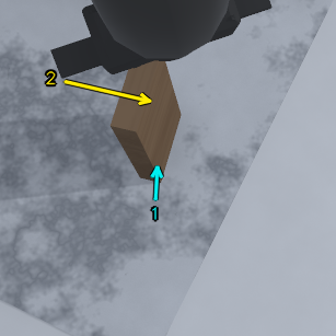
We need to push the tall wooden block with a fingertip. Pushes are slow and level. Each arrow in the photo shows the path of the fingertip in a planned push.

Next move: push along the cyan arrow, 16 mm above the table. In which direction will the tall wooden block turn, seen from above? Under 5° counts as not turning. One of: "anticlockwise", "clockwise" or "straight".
straight
